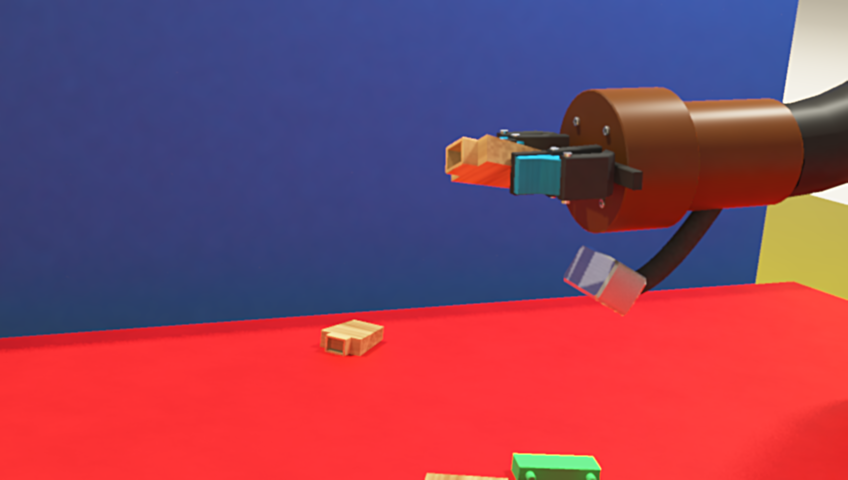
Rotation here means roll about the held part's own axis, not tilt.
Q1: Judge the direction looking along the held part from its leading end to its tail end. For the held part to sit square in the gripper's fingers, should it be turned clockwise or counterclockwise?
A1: clockwise
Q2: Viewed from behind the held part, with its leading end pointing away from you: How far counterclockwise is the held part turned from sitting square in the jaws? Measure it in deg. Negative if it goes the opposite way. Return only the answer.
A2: -28
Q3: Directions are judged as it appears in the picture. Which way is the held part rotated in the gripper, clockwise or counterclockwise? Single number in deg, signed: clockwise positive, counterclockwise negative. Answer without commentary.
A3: -28
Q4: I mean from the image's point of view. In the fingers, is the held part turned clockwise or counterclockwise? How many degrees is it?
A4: 28° counterclockwise
